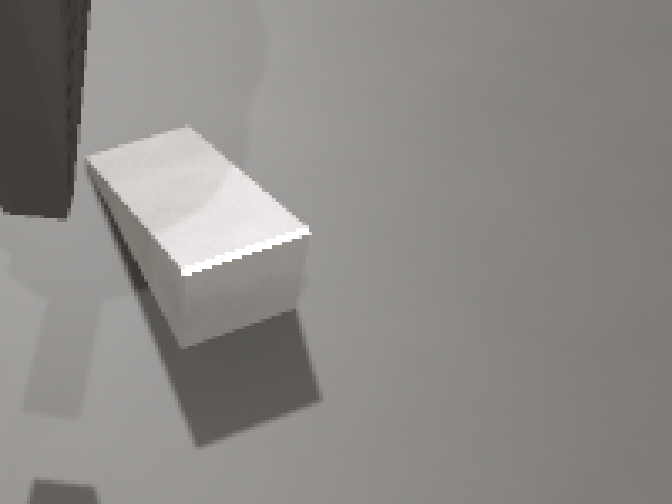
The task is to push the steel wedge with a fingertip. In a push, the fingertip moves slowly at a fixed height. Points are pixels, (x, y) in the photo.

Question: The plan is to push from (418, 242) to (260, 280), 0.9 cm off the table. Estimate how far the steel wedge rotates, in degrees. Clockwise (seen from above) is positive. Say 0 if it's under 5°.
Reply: 23
